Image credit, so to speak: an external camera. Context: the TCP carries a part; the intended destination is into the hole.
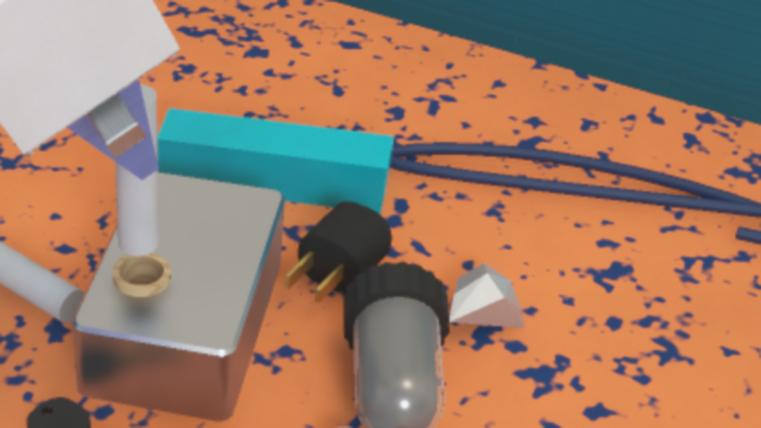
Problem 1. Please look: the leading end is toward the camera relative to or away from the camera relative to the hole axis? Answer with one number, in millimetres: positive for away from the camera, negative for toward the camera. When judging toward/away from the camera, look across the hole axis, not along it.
0.4
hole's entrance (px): (141,270)
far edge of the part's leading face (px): (138,230)
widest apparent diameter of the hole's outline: 45 px
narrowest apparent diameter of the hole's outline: 29 px
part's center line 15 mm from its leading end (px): (137,206)
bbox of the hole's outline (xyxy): [119, 256, 163, 285]
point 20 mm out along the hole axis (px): (140,223)
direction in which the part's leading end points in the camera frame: [0.02, 0.69, 0.72]
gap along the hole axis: 11.7 mm
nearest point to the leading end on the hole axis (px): (140,243)
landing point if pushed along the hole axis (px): (138,269)
